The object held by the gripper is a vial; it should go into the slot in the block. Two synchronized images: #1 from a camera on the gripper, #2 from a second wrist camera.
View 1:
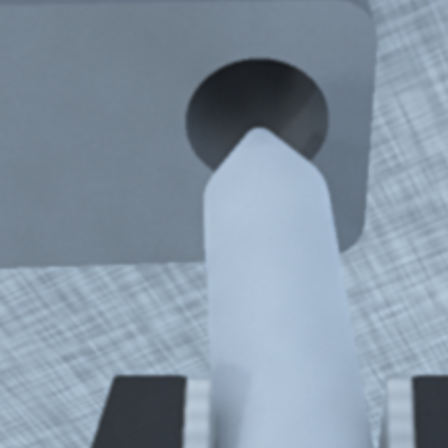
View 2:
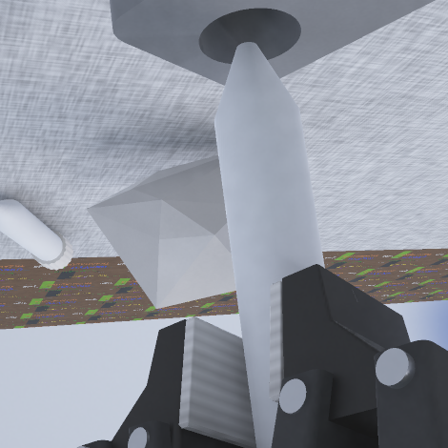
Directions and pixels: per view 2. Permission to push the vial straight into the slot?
Yes. It's lined up and straight, so push it straight in.
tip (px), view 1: [259, 141]
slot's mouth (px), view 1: [257, 122]
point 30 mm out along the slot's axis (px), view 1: [272, 263]
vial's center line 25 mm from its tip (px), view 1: [272, 259]
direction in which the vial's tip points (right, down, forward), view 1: [-0.09, -0.67, 0.74]
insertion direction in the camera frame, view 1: [-0.08, -0.67, 0.74]
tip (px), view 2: [247, 47]
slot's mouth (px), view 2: [250, 38]
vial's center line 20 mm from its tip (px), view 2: [261, 149]
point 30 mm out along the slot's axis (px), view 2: [273, 191]
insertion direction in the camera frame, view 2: [-0.15, -0.97, 0.21]
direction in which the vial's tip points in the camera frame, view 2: [-0.14, -0.97, 0.21]
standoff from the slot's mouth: 2 mm
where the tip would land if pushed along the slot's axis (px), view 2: [245, 35]
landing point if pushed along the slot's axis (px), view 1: [258, 131]
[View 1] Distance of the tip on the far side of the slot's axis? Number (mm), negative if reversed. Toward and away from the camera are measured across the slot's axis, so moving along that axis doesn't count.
1
